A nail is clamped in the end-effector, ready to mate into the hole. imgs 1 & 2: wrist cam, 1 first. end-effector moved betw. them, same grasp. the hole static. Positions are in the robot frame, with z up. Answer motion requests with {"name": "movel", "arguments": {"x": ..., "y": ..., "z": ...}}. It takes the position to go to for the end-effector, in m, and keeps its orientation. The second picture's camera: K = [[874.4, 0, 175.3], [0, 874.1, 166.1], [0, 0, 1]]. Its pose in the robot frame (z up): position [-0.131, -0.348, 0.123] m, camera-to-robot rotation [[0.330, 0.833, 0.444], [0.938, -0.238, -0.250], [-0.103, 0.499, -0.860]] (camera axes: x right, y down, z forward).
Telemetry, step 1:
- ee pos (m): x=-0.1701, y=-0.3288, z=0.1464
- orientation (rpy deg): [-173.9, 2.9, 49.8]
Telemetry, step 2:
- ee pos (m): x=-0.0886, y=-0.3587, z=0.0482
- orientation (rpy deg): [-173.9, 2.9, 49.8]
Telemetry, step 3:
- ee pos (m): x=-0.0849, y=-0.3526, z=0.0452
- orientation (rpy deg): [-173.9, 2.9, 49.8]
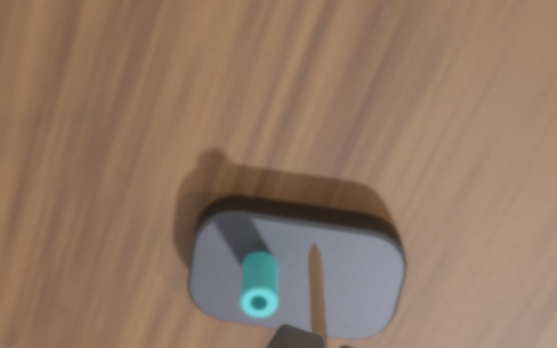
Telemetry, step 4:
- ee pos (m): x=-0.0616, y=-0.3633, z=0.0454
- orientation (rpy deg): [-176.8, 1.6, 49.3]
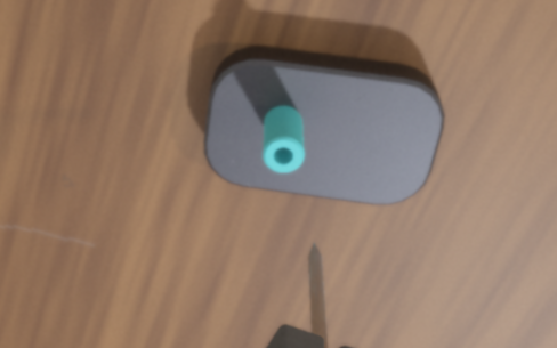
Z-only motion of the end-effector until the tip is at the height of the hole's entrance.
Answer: {"name": "movel", "arguments": {"x": -0.0616, "y": -0.3633, "z": 0.0261}}
